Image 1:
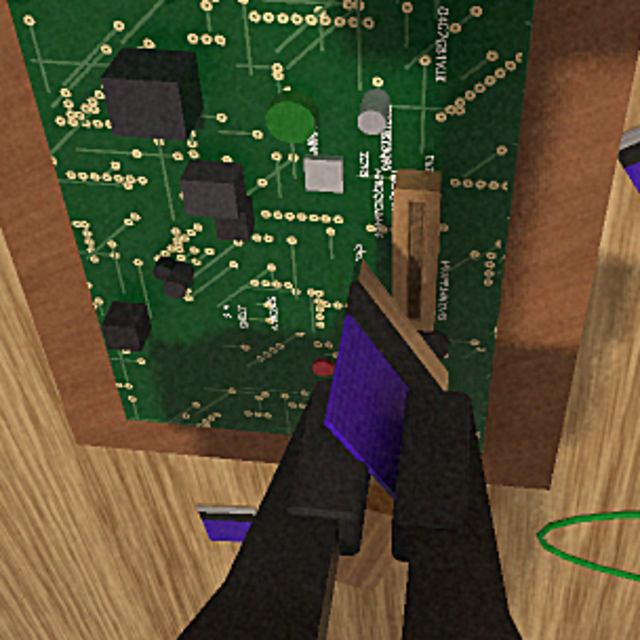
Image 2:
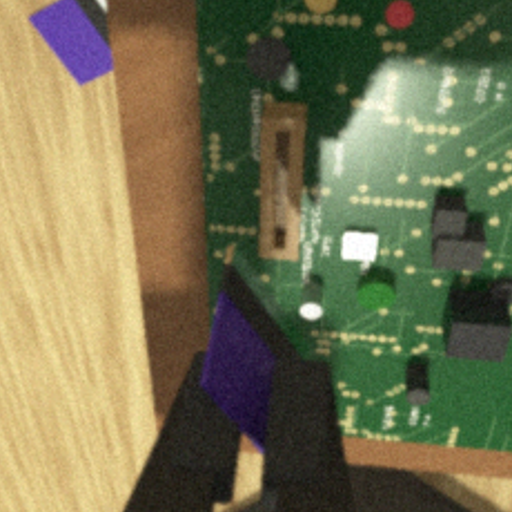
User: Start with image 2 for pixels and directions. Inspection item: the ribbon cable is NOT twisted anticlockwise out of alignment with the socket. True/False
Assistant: False

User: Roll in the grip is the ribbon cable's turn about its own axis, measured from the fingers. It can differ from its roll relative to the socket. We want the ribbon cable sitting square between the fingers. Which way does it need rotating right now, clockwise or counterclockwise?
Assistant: It needs rotating clockwise, by 30°.

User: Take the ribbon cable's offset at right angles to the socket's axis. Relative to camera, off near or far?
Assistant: Far

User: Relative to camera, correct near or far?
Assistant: Near

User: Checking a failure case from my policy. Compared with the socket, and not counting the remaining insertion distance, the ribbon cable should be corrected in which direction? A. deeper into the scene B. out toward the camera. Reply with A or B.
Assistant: B
